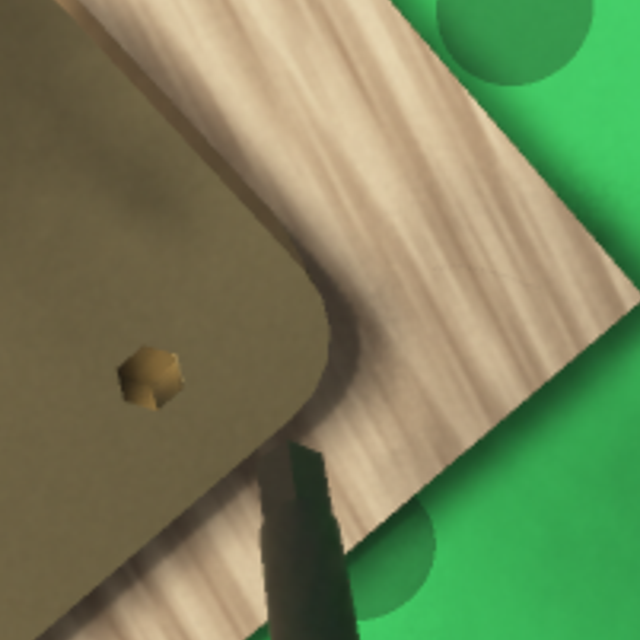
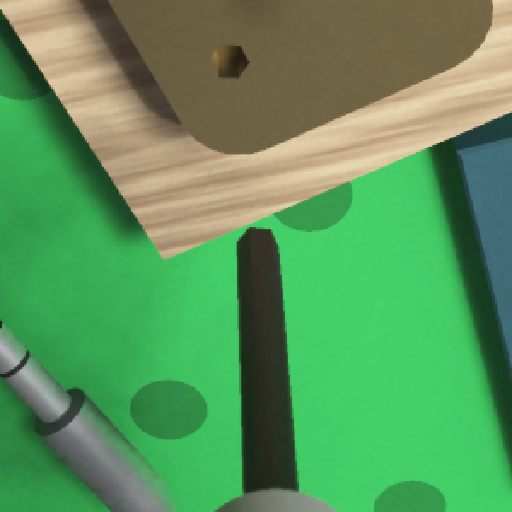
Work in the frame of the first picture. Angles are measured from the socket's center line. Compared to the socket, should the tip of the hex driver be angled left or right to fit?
Left.

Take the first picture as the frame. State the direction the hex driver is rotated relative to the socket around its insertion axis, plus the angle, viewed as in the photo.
clockwise, 5°

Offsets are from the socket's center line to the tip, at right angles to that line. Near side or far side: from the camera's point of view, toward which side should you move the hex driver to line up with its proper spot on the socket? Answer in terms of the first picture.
Far side

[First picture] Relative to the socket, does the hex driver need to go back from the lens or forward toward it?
Back from the lens, 2.9 mm.

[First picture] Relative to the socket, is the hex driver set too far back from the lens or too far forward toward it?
Too far forward toward the lens, 2.9 mm.

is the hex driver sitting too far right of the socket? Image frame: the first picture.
yes

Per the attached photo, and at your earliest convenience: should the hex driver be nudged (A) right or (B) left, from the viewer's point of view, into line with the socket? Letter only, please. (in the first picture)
B
